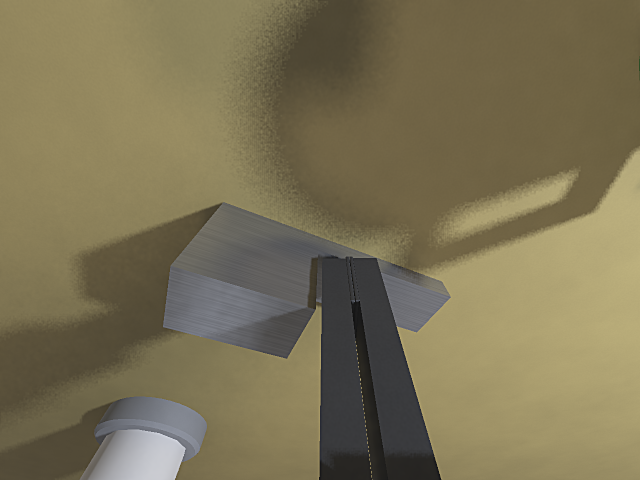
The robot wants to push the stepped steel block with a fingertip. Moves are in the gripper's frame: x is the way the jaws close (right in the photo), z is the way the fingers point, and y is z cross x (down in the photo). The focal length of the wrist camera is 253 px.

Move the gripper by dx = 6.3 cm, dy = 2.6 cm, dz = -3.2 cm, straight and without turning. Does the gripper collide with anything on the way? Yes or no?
No
